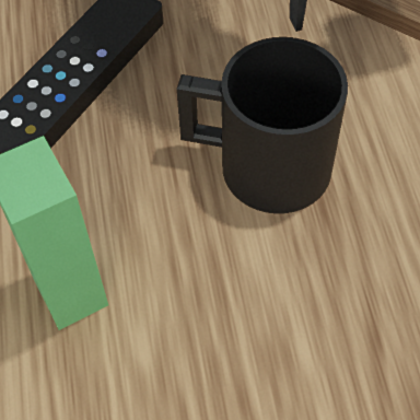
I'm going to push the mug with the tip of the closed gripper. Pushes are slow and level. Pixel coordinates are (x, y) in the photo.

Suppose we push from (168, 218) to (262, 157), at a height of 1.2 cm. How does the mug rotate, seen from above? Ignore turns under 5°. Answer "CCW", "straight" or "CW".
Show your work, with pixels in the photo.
In the photo, it goes mostly right.
The center of mass is at (270, 132). Projected to the push's height, it's at (268, 154).
The push's line passes through the center of mass.
Pushing right, through the center of mass, slides it with almost no turn.
Answer: straight
